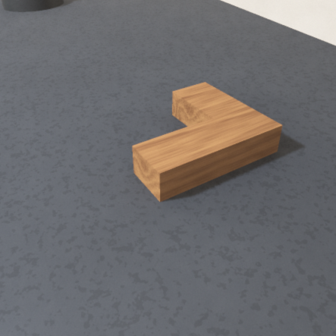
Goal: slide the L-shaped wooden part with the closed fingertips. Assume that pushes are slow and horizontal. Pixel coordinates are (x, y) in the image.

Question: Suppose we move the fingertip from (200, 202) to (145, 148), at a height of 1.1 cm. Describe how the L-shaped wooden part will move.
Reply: It slides, and turns clockwise by about 30° (seen from above).
